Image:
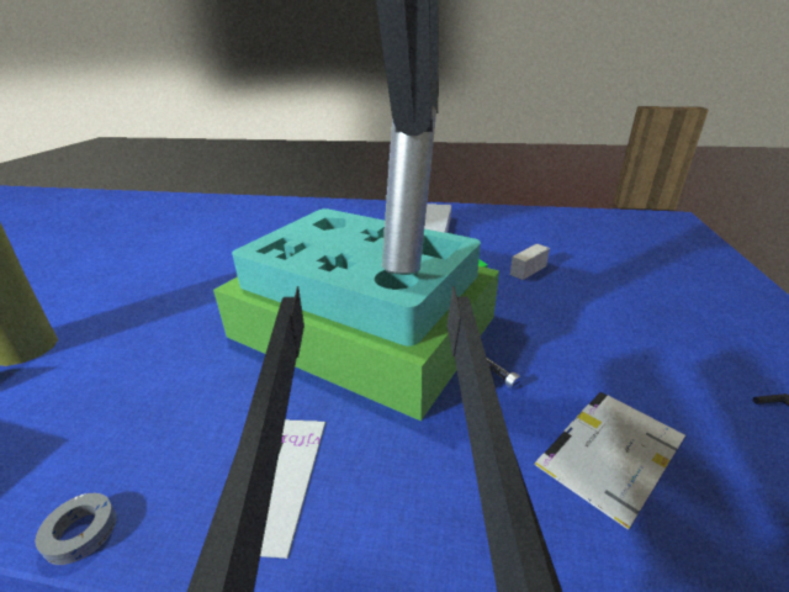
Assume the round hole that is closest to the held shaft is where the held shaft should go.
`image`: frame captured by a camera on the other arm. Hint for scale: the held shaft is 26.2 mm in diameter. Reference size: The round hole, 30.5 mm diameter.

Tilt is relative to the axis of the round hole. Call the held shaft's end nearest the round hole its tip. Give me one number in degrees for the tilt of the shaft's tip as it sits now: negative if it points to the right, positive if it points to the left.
+5.7°
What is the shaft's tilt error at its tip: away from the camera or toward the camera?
The tip is off by 13.4° toward the camera.
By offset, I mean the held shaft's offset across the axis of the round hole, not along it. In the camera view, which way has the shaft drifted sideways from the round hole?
To the right
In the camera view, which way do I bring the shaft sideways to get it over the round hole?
To the left
